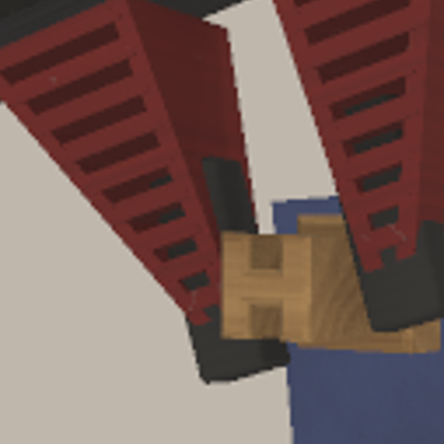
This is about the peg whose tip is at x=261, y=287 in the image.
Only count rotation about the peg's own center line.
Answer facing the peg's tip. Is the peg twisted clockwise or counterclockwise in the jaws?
Clockwise
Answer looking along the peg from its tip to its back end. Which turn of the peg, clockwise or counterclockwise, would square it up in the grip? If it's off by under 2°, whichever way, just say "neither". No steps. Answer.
Counterclockwise
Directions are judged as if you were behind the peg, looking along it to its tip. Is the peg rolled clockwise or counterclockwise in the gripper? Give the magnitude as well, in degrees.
18.0° counterclockwise
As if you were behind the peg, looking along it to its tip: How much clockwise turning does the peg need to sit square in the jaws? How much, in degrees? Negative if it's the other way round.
18.0
